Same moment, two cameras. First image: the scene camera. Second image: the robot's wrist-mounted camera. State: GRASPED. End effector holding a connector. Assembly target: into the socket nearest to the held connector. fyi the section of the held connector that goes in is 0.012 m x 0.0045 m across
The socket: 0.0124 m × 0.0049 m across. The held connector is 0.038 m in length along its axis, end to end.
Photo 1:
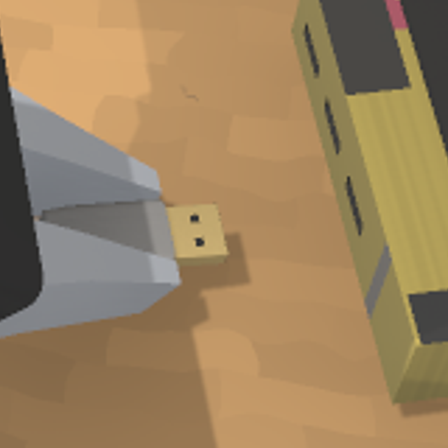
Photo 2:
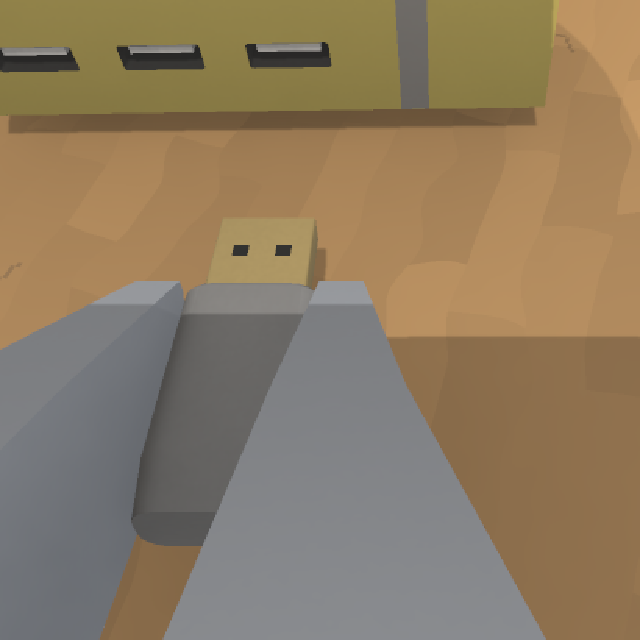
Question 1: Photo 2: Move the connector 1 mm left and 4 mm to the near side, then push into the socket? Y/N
No. Swing the connector's back end 6° to the far side, pivoting on its tip. Then make that move, and push it straight in.

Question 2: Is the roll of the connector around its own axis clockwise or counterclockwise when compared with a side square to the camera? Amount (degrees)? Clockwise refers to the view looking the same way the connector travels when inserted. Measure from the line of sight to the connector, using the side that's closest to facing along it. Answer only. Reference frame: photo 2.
14° counterclockwise
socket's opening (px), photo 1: (354, 205)
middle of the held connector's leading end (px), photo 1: (220, 233)
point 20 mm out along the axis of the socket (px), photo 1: (262, 217)
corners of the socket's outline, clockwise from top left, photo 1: (348, 174), (363, 226), (359, 237), (345, 185)
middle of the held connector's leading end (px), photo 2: (271, 228)
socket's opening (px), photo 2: (288, 55)
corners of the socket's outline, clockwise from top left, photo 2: (244, 43), (328, 42), (331, 67), (250, 68)
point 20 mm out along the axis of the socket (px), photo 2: (271, 156)
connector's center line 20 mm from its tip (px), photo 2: (244, 362)
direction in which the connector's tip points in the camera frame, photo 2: [0.00, -0.67, 0.75]
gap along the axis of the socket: 29 mm
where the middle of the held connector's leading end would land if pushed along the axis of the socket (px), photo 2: (294, 76)
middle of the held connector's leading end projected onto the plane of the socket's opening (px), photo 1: (351, 216)

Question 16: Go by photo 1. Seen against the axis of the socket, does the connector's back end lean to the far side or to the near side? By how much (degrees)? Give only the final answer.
6° to the near side
